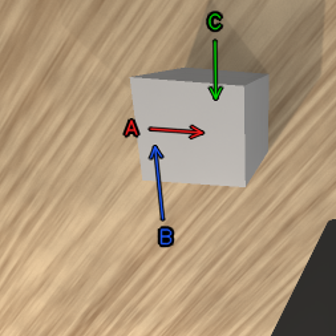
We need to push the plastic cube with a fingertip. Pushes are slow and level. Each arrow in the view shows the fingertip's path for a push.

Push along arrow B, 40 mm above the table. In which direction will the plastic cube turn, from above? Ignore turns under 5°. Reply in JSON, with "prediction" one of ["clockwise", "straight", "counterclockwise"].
{"prediction": "clockwise"}
